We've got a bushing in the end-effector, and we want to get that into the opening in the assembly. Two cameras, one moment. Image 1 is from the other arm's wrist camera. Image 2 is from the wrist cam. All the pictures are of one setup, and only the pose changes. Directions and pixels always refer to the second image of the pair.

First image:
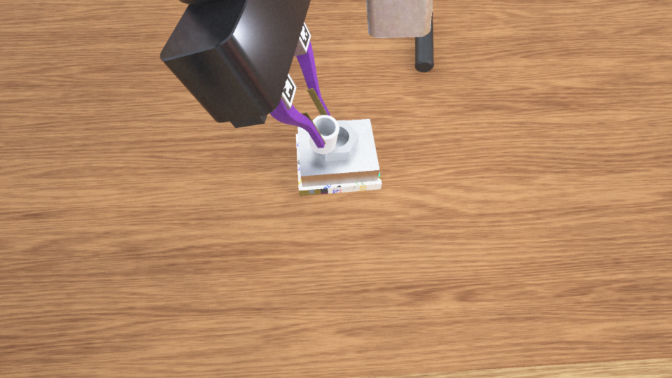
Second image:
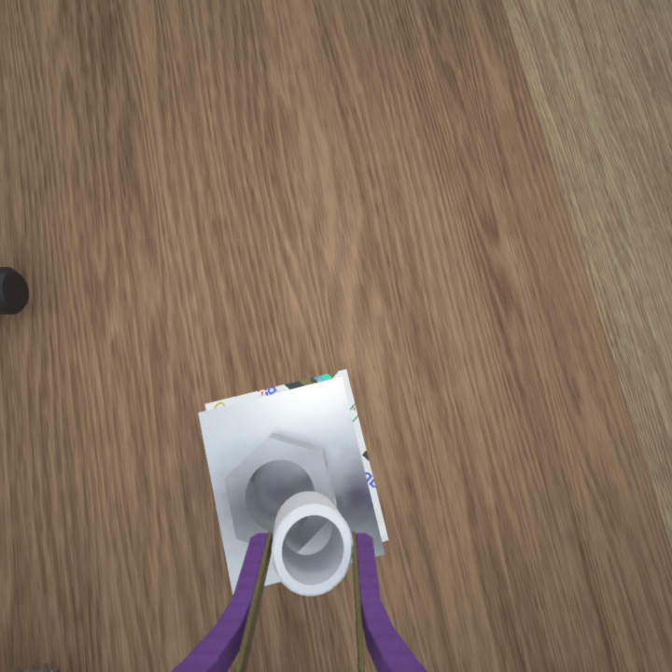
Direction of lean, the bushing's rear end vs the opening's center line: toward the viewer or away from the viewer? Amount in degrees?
toward, 10 degrees
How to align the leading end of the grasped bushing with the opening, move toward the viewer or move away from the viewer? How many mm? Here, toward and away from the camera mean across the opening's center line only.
toward, 4.9 mm
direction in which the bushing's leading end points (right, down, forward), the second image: [-0.14, 0.27, 0.95]
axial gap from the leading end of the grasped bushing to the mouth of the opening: 2.0 mm

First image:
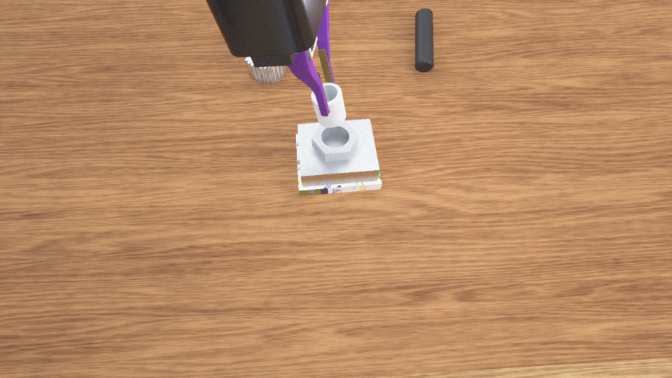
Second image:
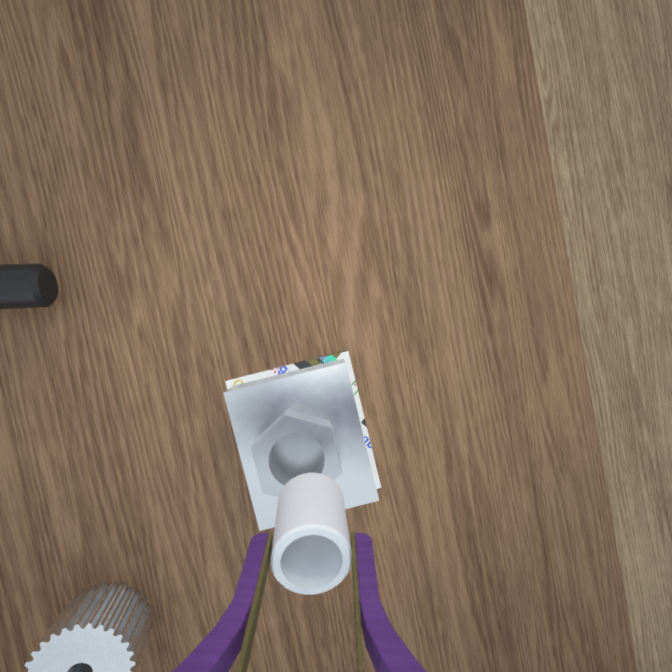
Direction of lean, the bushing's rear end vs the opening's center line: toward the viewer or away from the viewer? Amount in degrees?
away, 8 degrees
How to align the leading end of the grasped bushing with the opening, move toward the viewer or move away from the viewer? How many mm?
toward, 0.4 mm
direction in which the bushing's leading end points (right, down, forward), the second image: [-0.08, -0.19, 0.98]
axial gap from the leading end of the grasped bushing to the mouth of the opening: 28.4 mm

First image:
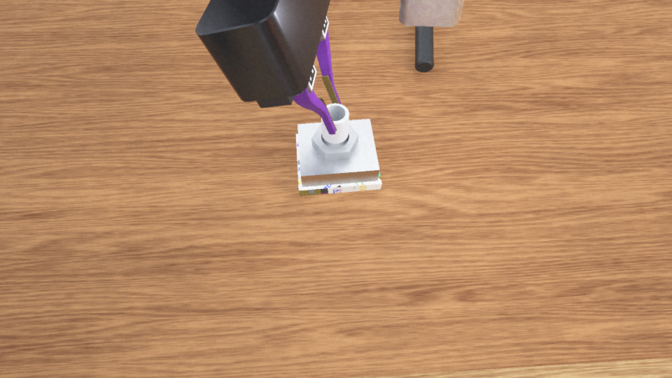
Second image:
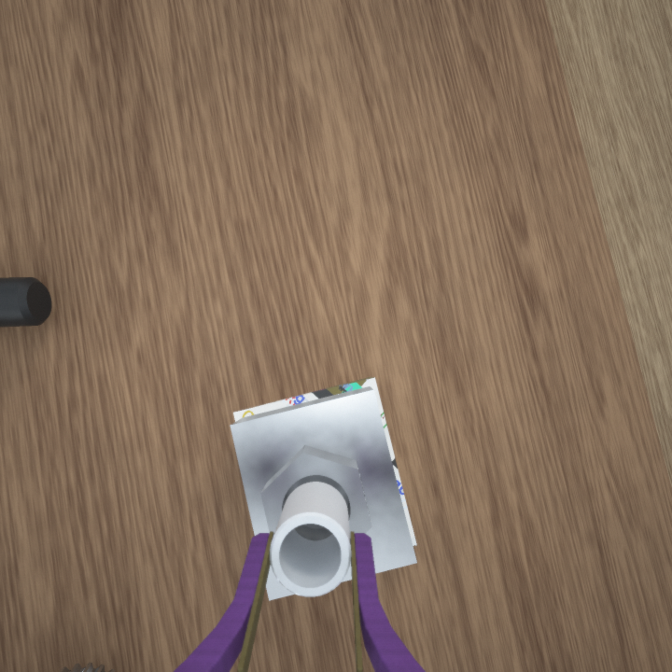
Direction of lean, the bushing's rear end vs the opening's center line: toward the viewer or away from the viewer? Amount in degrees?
0 degrees
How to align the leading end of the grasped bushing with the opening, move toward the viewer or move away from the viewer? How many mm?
0.0 mm
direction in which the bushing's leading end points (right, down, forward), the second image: [0.00, 0.06, 1.00]
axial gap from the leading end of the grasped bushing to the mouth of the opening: 3.4 mm

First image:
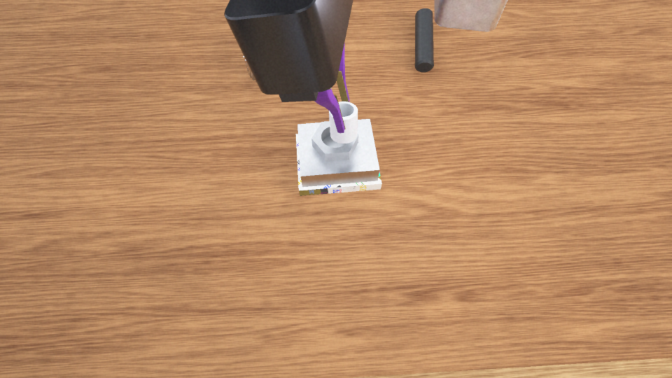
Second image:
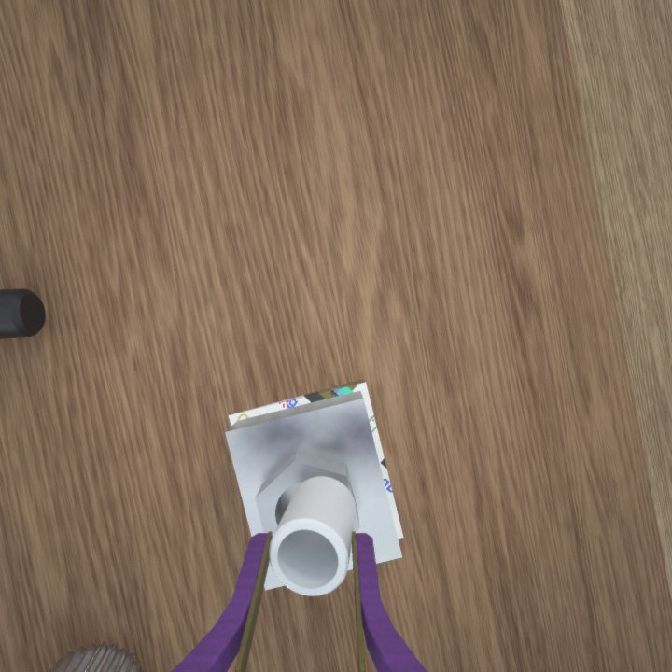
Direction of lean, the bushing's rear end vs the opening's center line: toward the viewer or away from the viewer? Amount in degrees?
away, 4 degrees
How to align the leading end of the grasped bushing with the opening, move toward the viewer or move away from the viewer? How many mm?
away, 7.7 mm
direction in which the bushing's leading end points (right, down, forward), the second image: [0.14, -0.08, 0.99]
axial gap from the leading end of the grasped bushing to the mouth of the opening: 10.3 mm

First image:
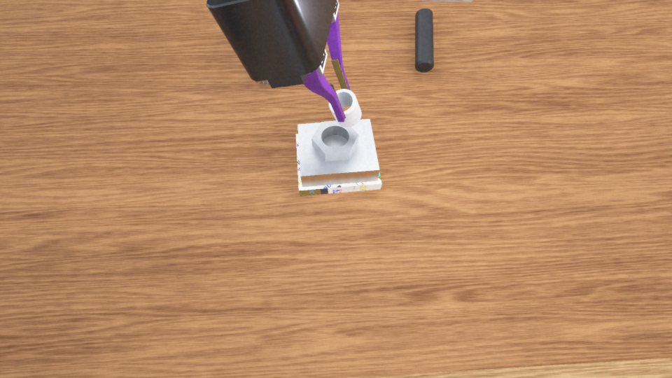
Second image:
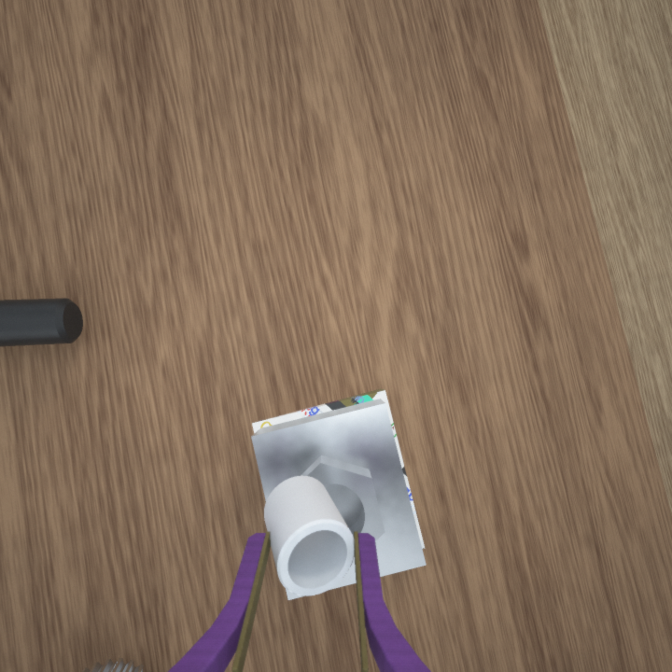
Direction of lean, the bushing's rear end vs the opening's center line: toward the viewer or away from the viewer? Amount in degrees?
away, 8 degrees
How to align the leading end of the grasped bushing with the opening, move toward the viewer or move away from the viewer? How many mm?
away, 6.9 mm
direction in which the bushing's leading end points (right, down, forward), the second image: [-0.33, -0.12, 0.94]
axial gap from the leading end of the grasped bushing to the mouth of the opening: 13.2 mm
